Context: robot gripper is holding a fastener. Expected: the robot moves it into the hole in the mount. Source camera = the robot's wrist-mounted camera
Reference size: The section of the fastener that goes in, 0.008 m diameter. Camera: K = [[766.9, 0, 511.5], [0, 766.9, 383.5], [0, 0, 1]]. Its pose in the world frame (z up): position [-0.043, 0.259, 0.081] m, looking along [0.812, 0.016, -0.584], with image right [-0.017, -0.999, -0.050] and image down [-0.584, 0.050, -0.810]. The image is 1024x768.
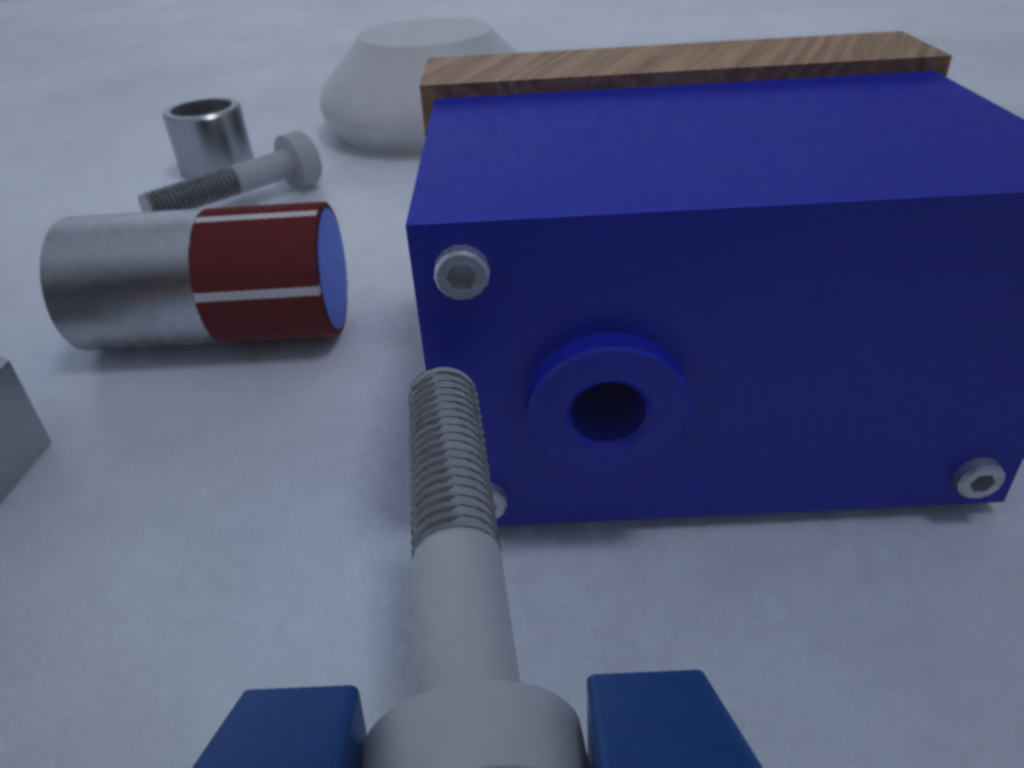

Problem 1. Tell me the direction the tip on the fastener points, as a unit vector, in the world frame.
[0.99, 0.11, 0.00]

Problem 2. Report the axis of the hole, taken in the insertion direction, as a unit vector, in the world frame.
[1.00, 0.00, 0.00]

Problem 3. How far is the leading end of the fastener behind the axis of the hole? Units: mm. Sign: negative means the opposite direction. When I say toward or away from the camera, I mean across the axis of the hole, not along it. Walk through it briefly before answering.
Tip at [442, 394], hole at [609, 416]
Gap along the axis ≈ 1.8 mm
Pushed straight in, it lands at [443, 384]
Its miss has a component of 40.8 px toward the viewer
Scale that way ≈ 6.79 px/mm
Offset = 40.8 / 6.79 = 6.0 mm
=> -6.0

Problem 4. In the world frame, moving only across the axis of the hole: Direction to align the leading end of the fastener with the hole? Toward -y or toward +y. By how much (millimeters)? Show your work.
Move to the right ≈ 19.2 mm, along [0.00, -1.00, 0.01]
Move away from the viewer ≈ 6.0 mm, along [0.00, -0.01, -1.00]
y: 19.2 × -1.0 + 6.0 × -0.01 = -19.3 mm
=> -y, 19.3 mm

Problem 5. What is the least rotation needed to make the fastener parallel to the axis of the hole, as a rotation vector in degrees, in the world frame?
[0, 0, -6]

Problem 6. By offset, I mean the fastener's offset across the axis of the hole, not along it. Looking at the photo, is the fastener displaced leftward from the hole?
Yes

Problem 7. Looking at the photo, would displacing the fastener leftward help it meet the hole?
No

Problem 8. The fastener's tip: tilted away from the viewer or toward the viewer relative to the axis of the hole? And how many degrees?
0 degrees
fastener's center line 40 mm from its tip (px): [471, 721]
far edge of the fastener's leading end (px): [445, 420]
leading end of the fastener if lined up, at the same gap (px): [610, 426]
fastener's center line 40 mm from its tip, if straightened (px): [410, 728]
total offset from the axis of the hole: 20.2 mm
